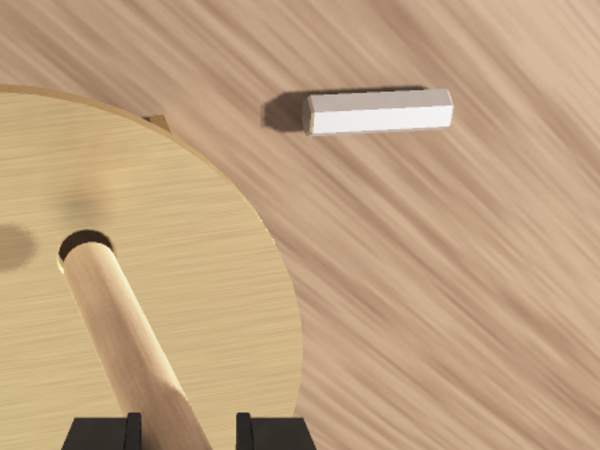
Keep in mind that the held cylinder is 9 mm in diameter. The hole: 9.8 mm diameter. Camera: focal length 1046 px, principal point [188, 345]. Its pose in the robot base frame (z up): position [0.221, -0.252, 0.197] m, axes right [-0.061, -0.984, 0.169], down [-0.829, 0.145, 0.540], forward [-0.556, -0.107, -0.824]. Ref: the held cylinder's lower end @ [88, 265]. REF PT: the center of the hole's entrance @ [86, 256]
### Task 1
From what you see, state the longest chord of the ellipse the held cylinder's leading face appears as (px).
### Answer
48

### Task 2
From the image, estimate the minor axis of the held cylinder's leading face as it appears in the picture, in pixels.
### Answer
41

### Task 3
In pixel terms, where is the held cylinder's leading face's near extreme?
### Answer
[84, 244]

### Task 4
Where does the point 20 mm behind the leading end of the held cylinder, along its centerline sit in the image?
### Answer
[117, 326]

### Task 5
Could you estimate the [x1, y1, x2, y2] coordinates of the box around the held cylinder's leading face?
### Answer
[65, 243, 111, 285]

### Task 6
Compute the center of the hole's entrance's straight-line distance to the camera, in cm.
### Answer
18.8 cm

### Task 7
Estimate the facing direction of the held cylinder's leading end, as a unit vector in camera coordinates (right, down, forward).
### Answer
[-0.29, -0.53, 0.80]

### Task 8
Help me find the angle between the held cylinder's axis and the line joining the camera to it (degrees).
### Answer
31

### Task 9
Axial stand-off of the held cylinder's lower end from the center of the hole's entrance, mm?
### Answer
10.6 mm

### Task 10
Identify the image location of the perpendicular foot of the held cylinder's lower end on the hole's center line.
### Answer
[91, 285]

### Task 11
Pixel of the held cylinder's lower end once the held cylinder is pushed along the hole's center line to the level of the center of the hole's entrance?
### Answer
[83, 236]

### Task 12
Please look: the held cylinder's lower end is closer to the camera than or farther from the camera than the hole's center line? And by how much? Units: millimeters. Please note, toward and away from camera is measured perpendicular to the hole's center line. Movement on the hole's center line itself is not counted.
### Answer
4.0 mm closer

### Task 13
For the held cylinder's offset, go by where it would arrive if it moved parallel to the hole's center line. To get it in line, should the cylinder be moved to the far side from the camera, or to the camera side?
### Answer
To the far side from the camera, 4.0 mm.

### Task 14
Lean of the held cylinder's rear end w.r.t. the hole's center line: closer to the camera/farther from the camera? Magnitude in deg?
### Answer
1° farther

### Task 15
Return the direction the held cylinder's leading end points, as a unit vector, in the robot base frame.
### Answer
[0.01, 0.12, -0.99]

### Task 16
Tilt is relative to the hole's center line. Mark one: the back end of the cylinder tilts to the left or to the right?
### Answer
right

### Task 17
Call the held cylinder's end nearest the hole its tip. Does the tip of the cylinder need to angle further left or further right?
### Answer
Further right

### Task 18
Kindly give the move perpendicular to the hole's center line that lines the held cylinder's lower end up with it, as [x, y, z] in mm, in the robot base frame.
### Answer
[-4.0, -0.1, 0.0]

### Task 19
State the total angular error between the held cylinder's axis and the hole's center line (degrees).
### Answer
7
